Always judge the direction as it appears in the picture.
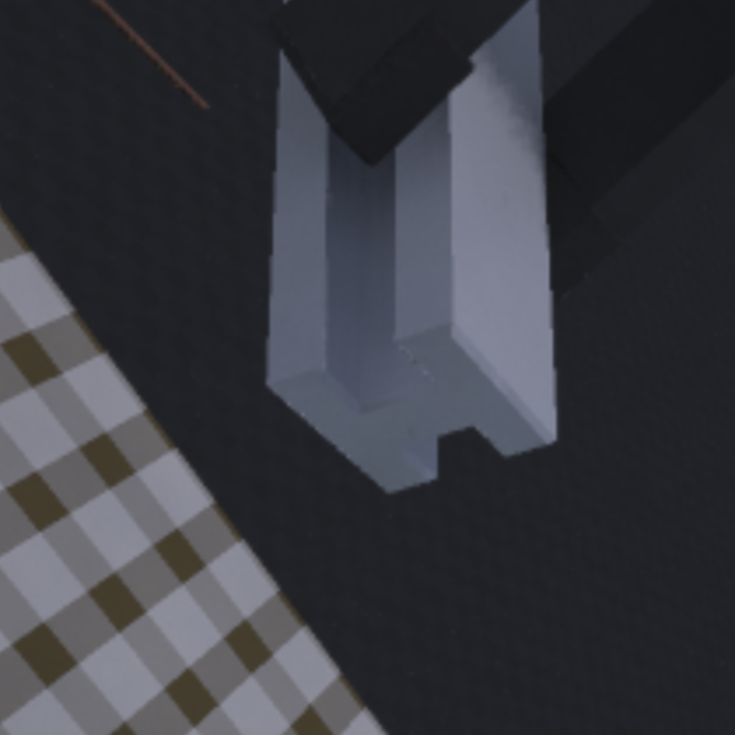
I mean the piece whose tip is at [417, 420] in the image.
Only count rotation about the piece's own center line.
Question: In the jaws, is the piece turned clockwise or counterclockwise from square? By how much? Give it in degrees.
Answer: 6.1° clockwise
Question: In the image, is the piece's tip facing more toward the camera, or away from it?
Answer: toward
